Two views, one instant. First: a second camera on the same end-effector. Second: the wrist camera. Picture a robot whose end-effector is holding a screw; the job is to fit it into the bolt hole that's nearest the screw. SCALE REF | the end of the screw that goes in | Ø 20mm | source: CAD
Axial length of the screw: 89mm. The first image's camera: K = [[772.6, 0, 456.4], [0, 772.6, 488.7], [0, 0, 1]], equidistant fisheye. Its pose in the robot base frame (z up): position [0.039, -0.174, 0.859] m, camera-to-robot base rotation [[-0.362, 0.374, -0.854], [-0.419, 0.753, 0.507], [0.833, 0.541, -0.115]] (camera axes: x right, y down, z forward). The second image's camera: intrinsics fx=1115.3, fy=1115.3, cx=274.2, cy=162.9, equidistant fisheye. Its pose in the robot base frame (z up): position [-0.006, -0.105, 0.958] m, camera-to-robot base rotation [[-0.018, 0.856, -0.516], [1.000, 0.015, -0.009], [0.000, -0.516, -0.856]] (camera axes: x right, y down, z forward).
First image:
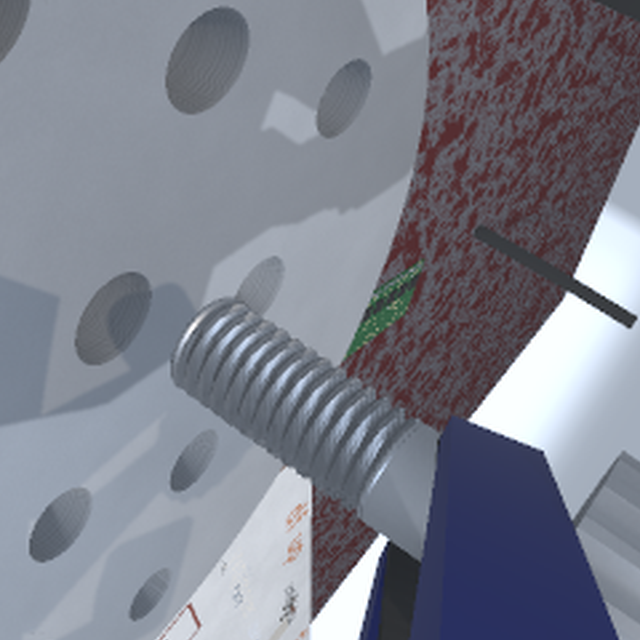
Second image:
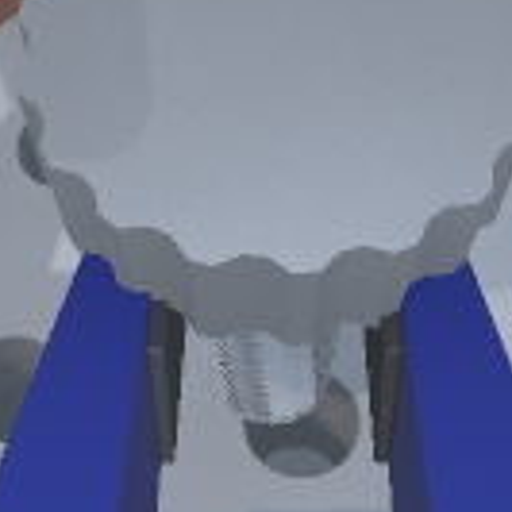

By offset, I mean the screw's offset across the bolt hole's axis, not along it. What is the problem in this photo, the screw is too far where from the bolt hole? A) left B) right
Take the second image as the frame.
A
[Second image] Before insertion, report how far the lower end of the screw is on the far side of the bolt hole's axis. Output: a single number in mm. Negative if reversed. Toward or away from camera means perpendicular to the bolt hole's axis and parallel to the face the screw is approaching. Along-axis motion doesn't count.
2
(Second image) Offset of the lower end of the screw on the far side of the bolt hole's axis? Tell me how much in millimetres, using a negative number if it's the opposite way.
2
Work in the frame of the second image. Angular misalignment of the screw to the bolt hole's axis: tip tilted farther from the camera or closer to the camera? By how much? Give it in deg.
farther, 1 degree
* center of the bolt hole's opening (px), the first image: [114, 319]
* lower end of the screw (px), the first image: [205, 341]
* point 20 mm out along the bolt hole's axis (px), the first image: [186, 369]
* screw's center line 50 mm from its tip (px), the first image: [427, 495]
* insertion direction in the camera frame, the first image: [-0.83, -0.54, 0.12]
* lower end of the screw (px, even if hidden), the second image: [268, 367]
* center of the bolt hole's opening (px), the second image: [301, 421]
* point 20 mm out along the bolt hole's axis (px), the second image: [304, 383]
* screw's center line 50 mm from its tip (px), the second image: [273, 224]
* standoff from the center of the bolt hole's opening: 21 mm
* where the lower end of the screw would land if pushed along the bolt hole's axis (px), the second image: [269, 407]
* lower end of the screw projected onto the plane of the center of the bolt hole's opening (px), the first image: [129, 291]
